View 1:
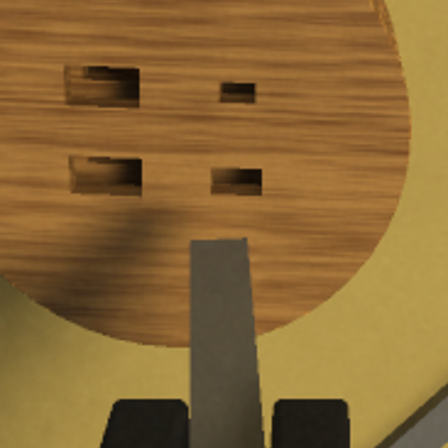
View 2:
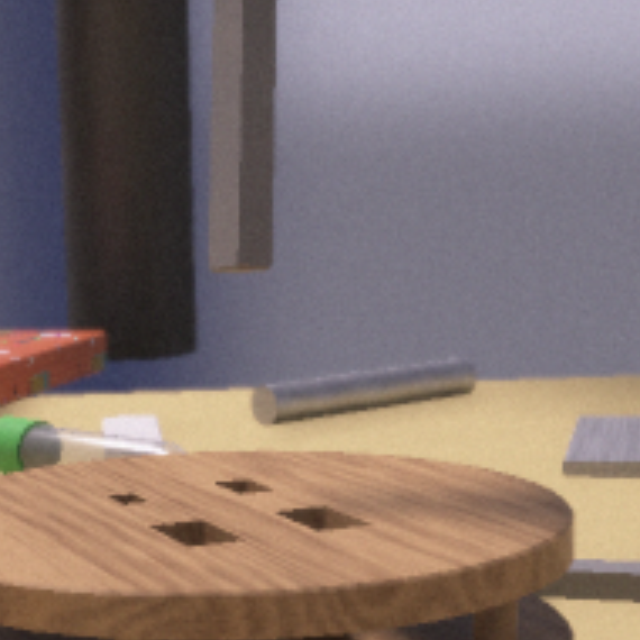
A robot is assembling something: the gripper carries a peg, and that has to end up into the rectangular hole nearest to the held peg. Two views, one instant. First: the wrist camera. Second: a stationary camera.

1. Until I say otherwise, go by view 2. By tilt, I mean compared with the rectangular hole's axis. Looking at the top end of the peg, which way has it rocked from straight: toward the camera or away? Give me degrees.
Away from the camera, 7.9°
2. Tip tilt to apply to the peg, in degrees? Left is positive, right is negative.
-2.7°
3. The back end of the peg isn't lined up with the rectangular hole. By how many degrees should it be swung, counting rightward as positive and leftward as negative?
-2.7°
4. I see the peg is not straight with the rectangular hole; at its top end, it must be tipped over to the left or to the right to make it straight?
It must be tipped to the left.
